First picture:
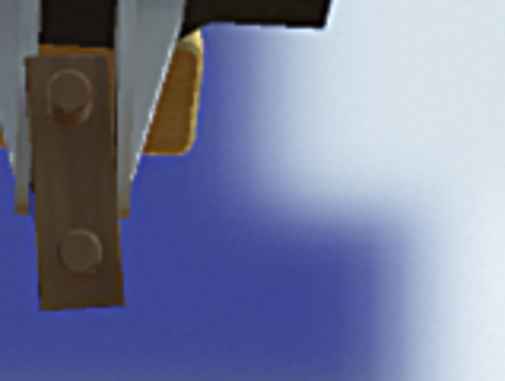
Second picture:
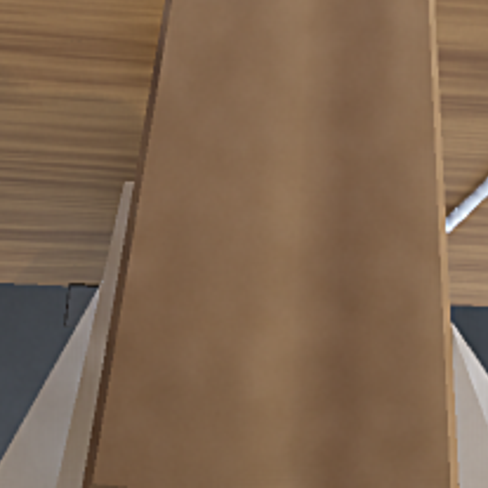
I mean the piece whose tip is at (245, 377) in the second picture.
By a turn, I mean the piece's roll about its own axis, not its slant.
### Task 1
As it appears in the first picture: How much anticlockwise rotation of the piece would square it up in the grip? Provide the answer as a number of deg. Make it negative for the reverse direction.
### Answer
-5

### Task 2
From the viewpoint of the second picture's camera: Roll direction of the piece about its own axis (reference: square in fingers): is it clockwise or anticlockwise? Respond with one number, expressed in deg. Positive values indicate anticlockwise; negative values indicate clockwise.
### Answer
-5

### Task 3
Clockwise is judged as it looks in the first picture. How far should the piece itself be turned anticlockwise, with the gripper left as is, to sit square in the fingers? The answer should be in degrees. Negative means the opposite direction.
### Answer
-5

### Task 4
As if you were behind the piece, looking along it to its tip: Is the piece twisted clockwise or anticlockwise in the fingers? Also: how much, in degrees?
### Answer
clockwise, 5 deg
